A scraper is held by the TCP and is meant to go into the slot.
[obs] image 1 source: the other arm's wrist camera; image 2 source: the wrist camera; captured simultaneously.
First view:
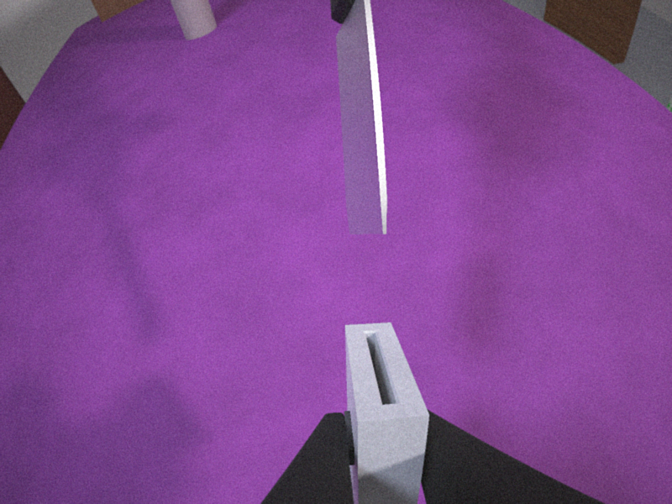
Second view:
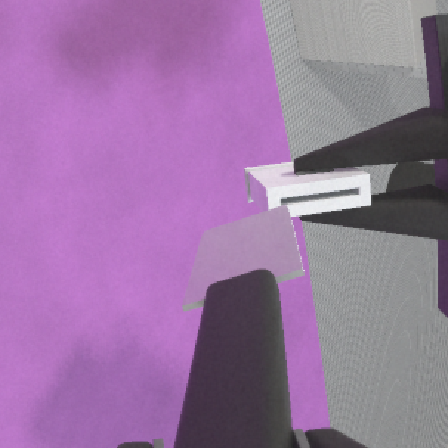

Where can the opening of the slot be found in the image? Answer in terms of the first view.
(378, 361)
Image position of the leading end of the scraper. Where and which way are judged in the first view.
(365, 234)
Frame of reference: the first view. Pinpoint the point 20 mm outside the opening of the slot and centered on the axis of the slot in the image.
(378, 264)
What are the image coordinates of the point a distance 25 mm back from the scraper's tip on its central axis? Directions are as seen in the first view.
(359, 139)
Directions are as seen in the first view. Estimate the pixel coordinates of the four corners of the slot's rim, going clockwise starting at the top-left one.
(365, 331), (375, 331), (396, 402), (382, 403)
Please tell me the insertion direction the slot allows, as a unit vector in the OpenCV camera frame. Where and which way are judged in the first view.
[0.04, 0.98, 0.22]
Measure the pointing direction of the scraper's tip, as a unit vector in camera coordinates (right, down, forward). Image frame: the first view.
[0.05, 1.00, 0.06]
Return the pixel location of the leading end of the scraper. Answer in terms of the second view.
(245, 218)
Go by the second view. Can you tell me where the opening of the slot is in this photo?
(320, 196)
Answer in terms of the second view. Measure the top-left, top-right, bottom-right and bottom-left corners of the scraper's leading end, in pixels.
(205, 230), (285, 204), (286, 206), (205, 232)
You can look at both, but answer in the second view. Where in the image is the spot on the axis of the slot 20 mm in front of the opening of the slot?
(336, 208)
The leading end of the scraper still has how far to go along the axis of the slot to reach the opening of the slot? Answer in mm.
20 mm
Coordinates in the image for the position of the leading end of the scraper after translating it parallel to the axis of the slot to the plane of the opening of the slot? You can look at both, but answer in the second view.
(236, 206)
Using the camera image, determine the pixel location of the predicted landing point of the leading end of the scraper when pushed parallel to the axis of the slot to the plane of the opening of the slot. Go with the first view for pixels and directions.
(366, 307)
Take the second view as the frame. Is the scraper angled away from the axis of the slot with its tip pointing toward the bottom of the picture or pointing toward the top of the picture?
Up
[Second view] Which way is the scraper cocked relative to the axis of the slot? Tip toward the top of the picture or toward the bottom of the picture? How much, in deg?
2° up
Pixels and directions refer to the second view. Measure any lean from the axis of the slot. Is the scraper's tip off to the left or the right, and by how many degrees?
The right, 9°
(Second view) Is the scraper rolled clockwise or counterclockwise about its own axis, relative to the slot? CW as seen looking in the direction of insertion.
Counterclockwise
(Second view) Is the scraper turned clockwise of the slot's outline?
No.
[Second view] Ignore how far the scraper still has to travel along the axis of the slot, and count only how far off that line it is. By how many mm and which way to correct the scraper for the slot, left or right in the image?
30 mm right
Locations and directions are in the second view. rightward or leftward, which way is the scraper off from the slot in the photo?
leftward
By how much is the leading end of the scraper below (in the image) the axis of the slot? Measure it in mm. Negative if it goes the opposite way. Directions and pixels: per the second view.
3
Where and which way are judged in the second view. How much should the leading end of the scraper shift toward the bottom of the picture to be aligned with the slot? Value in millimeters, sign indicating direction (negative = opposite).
-3
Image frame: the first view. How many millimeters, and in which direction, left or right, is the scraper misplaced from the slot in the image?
3 mm, left
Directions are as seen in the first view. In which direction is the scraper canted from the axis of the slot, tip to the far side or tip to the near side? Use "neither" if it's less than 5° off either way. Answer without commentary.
Near side
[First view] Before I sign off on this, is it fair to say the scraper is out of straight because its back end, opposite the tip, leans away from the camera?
Yes
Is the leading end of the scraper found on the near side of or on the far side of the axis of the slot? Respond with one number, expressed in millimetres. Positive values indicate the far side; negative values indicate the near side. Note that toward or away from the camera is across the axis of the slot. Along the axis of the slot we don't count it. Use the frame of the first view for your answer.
30
